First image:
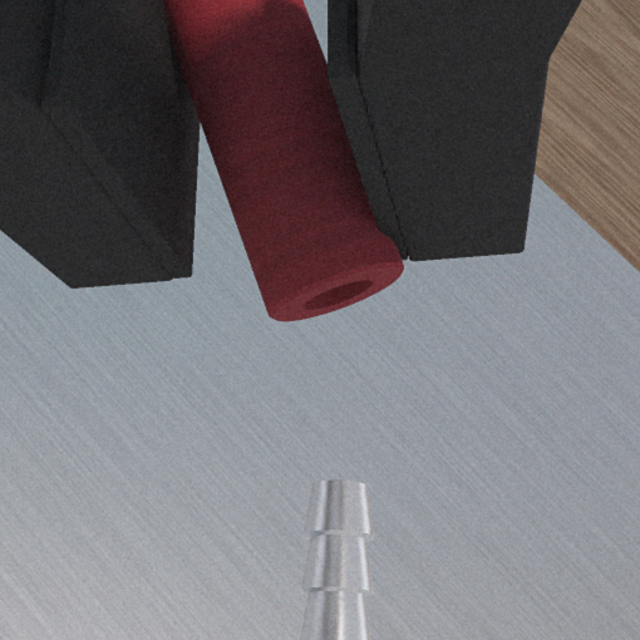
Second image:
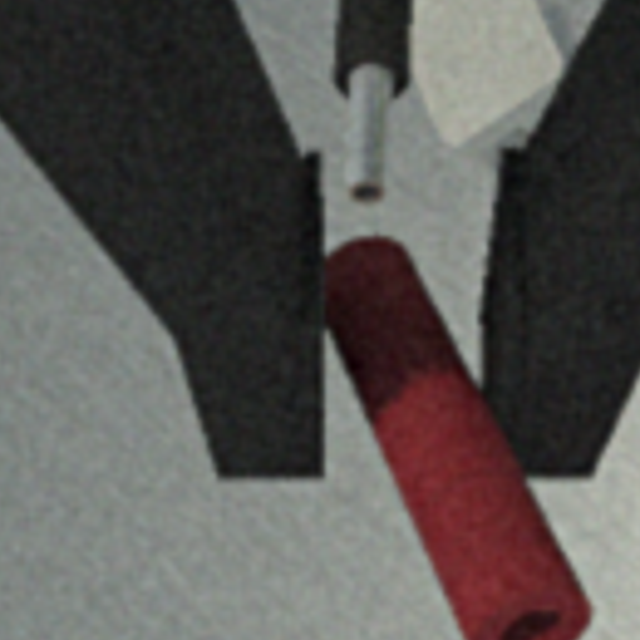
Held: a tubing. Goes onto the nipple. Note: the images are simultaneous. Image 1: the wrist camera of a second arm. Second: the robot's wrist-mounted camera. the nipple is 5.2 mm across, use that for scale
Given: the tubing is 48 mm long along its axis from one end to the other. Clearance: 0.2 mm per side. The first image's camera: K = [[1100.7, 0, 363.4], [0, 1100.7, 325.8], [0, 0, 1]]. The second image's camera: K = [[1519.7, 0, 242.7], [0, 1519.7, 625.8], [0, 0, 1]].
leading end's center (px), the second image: [361, 277]
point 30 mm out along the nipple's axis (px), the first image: [350, 133]
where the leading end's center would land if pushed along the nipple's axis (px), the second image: [365, 171]
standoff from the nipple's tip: 13.8 mm
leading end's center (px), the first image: [338, 295]
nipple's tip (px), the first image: [339, 486]
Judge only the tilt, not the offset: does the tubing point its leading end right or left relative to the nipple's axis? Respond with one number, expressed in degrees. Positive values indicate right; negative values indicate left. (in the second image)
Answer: -19
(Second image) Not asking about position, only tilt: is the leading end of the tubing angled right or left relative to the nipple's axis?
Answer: left
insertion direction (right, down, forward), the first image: [-0.02, 0.93, -0.37]
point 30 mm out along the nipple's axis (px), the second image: [355, 430]
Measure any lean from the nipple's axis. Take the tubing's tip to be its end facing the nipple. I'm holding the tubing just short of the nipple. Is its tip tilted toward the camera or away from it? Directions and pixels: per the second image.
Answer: Away from the camera.
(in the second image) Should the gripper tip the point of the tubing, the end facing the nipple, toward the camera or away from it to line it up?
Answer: Toward the camera
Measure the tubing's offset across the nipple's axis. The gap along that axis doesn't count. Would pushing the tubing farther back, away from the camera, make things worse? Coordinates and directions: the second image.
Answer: No
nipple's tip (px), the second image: [366, 192]
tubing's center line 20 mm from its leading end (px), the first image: [252, 61]
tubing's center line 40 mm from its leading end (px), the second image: [497, 560]
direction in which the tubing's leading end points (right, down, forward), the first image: [0.34, 0.92, -0.18]
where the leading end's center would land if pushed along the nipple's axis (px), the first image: [332, 474]
